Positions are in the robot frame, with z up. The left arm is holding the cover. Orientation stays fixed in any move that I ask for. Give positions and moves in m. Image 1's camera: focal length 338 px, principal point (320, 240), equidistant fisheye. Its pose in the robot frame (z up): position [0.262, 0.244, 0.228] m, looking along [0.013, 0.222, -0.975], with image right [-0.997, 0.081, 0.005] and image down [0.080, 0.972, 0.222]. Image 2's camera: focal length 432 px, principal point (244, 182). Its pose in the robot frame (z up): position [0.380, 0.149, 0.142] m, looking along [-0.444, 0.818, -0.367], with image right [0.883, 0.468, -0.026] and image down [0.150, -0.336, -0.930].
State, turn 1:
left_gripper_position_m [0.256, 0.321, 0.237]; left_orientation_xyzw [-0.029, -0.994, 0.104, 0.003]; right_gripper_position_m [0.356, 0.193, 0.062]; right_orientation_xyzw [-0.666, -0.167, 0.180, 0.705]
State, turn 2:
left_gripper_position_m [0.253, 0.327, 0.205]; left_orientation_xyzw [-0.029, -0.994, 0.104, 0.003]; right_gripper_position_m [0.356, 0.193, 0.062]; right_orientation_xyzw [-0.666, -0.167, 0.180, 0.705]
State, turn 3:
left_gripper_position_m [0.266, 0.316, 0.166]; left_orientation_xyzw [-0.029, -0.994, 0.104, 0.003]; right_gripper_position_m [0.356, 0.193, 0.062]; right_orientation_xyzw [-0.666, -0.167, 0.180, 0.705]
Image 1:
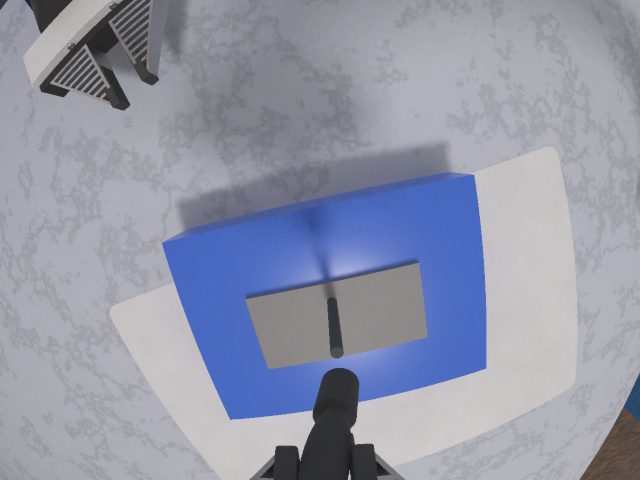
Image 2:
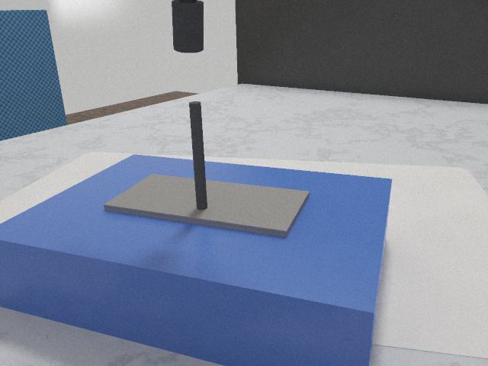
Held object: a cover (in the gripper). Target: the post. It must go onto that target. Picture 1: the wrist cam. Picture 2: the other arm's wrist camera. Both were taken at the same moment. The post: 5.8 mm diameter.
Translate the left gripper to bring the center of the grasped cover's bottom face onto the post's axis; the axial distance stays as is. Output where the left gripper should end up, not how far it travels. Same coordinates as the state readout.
[0.266, 0.318, 0.166]

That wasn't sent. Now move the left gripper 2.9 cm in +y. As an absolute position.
[0.266, 0.345, 0.166]
